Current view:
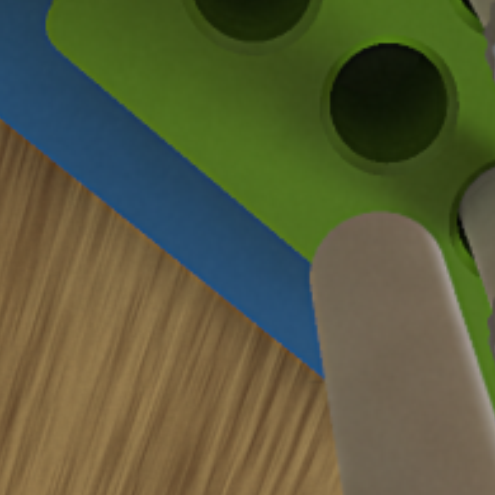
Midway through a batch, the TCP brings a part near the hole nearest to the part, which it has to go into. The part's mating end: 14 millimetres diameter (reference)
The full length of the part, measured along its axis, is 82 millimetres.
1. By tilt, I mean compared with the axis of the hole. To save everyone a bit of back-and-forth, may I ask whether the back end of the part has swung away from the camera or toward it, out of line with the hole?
Away
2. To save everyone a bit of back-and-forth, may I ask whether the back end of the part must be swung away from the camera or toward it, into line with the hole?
Toward
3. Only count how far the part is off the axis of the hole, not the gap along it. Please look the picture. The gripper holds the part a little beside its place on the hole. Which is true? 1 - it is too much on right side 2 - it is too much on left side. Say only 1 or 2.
2
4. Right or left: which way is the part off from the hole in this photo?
It's off to the left.
